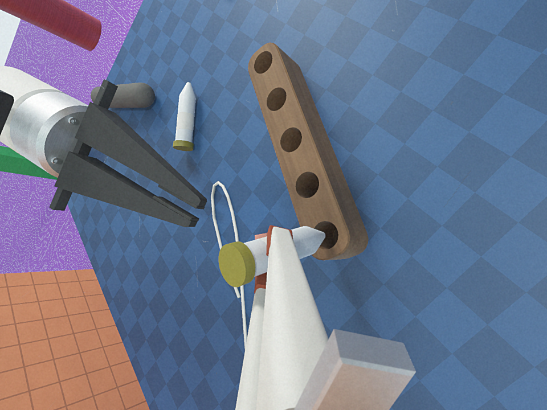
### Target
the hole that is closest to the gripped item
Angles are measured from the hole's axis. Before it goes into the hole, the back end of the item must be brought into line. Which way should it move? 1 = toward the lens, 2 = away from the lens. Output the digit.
1

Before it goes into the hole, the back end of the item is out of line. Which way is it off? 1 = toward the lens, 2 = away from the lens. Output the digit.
2

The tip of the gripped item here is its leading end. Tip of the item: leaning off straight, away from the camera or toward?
Toward

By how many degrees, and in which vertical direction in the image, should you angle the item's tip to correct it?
14° down

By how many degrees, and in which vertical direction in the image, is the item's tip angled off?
14° up
